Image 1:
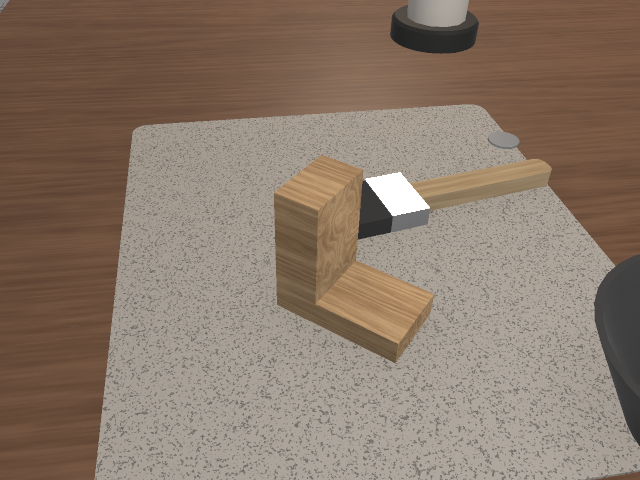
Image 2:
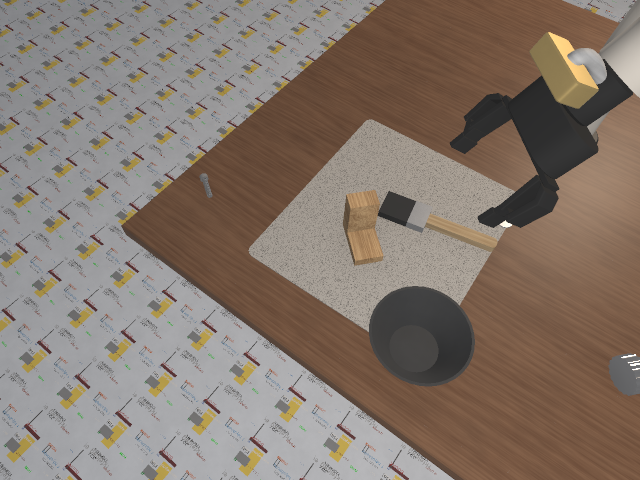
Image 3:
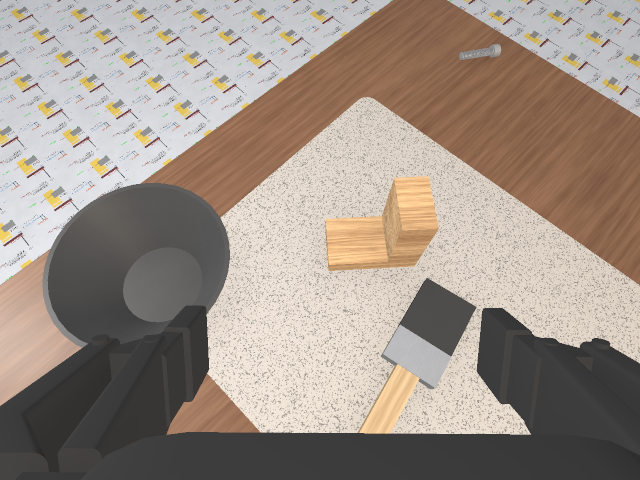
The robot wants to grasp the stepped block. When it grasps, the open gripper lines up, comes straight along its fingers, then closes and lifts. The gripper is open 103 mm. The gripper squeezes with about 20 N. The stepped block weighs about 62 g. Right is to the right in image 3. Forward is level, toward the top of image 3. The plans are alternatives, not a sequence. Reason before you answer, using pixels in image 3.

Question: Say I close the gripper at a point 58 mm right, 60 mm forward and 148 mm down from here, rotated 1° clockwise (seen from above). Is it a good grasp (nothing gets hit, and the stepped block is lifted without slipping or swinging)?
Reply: Open fingertips: [338, 292] and [471, 296]
Their height above the table: 14 mm
Way in: a finger hits the paintbrush at [472, 312].
Answer: No

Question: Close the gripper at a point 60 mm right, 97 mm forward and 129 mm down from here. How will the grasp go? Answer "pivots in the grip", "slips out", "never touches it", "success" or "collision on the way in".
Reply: Open fingertips: [341, 241] and [474, 241]
Their height above the table: 34 mm
Way in: clear.
The fingers overlap it by 33 mm from their tips.
Width at the pads: 25 mm
Once gripped, the pads press on it head-on.
Weight: about 62 g
Center of mass: [390, 230]
The pads can hold that.
Answer: success

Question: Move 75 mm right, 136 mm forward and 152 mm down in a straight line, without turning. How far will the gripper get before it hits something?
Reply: Path of the gripper's tip: [343, 339] to [416, 211]
Height above the table: 162 mm to 10 mm
After 201 mm, a finger hits the stepped block at [349, 230].
Answer: About 201 mm
